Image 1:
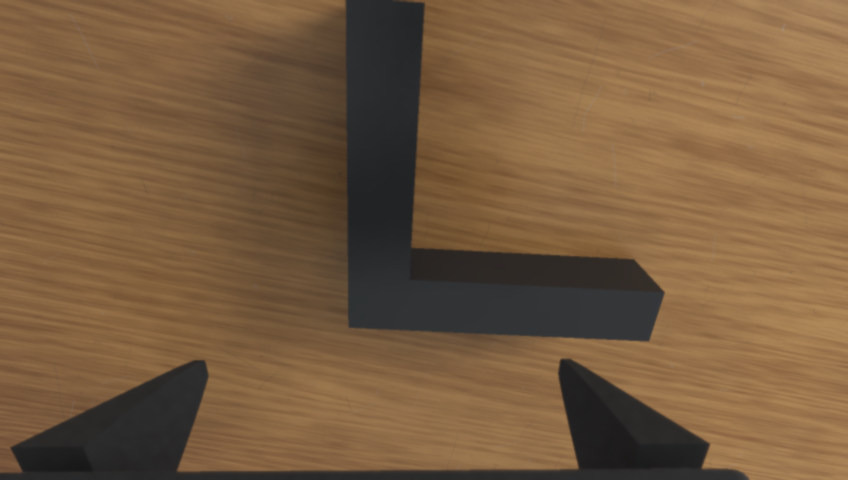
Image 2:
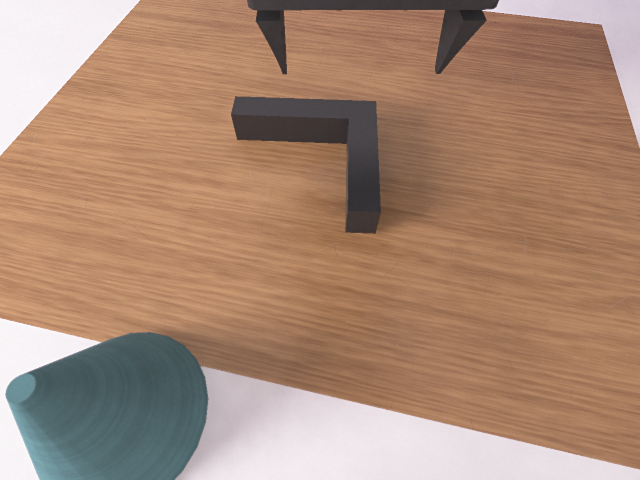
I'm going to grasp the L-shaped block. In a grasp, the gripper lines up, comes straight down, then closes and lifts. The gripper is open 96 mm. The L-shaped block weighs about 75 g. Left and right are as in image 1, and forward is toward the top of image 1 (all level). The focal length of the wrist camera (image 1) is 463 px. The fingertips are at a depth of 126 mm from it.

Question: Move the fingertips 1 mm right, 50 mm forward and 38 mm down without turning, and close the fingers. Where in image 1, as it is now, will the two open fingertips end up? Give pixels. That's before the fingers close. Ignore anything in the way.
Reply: (230, 152) and (547, 152)

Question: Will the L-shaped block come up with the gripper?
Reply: Yes.

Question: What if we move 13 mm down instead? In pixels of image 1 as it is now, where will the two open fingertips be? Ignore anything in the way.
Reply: (223, 338) and (545, 337)

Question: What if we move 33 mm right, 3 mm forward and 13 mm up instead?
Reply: (317, 390) and (708, 389)
